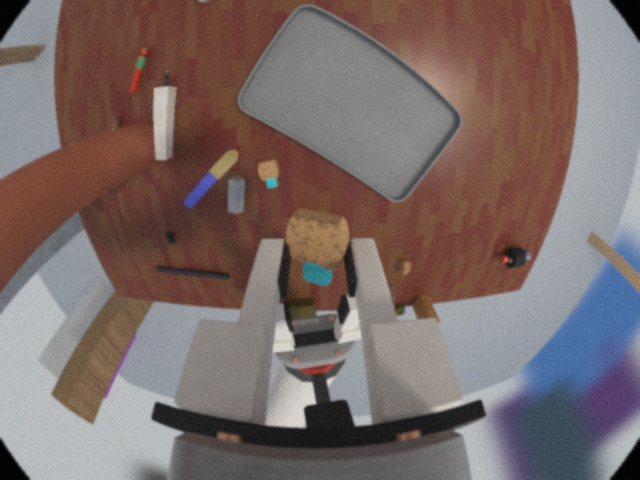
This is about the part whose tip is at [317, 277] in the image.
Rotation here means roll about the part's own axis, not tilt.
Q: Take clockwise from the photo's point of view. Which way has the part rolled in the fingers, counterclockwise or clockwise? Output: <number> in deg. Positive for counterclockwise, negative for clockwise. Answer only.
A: -22

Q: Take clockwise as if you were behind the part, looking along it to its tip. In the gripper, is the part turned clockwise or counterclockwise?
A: clockwise

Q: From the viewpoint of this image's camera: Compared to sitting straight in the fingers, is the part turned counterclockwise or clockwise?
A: clockwise

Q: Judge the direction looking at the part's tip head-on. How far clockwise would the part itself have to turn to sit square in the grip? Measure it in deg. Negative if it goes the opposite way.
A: 22
